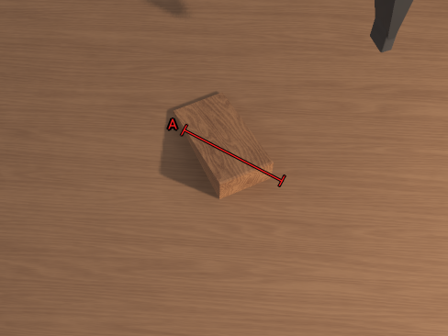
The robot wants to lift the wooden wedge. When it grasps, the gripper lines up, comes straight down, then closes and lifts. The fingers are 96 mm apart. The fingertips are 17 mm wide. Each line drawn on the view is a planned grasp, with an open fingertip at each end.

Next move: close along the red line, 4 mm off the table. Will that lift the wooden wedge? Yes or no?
No
